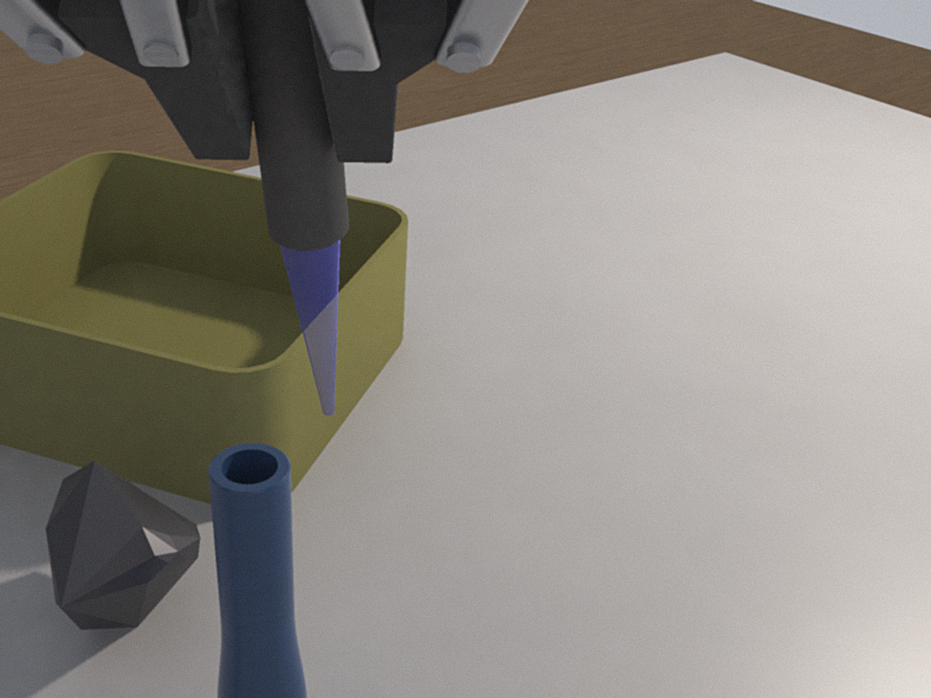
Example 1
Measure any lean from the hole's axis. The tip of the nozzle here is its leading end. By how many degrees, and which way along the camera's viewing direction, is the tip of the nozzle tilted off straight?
6° away from the camera
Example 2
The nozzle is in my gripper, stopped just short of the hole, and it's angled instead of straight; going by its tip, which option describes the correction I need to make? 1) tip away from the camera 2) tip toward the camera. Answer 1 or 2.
2
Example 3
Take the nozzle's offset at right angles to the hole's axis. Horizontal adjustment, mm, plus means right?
-16.3 mm
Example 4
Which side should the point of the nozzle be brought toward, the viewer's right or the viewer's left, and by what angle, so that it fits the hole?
The viewer's left, 5°
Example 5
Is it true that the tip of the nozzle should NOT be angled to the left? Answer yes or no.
no
